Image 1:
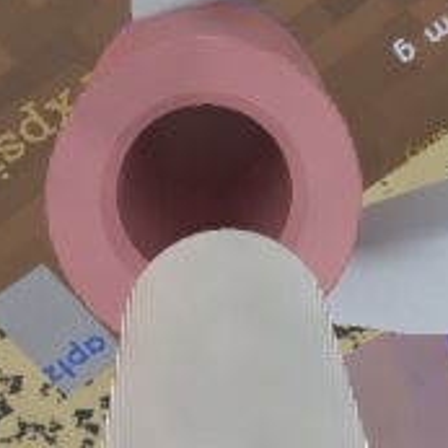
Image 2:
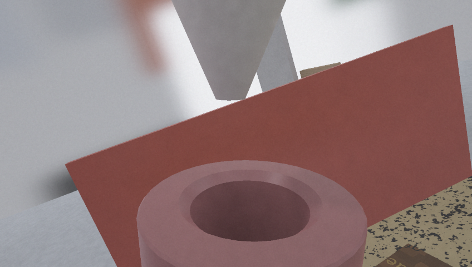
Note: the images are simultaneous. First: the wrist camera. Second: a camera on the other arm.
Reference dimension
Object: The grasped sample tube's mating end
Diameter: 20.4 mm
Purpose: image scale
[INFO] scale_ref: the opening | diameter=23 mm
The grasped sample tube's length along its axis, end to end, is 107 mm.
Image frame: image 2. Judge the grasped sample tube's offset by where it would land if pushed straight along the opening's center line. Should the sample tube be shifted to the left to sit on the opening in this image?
No

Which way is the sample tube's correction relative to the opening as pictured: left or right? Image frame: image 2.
Right

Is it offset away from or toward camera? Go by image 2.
Toward

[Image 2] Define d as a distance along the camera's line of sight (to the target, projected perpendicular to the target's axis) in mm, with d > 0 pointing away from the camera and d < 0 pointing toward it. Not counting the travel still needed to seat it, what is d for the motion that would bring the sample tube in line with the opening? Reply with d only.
1.1
